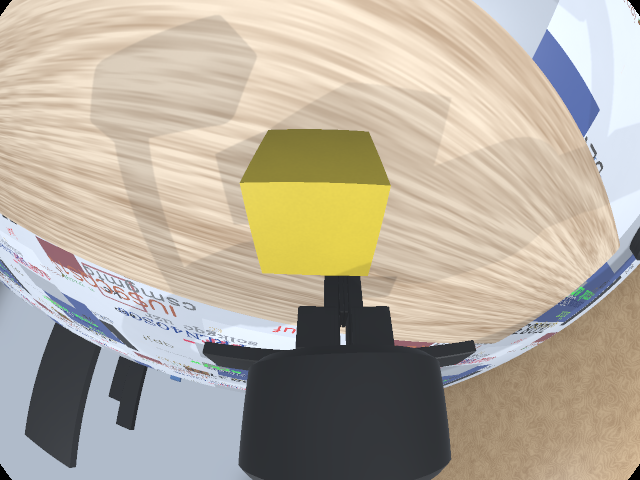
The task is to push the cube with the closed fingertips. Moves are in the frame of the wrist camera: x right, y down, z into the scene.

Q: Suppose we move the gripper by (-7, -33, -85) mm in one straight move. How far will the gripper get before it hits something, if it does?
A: About 32 mm

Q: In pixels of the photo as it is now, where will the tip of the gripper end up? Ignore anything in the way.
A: (345, 151)

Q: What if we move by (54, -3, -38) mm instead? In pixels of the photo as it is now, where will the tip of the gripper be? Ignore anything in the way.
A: (477, 277)

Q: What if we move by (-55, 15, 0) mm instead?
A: (237, 303)

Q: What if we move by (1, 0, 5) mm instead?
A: (342, 275)

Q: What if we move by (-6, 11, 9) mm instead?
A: (328, 294)
